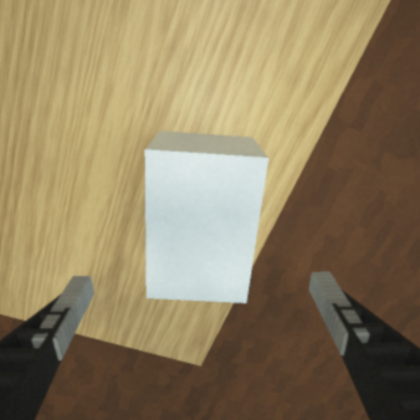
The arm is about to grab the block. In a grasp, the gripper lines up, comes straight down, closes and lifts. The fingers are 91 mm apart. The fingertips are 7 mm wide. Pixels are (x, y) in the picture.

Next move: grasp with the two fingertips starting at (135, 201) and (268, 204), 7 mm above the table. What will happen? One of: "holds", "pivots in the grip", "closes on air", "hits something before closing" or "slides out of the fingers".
holds
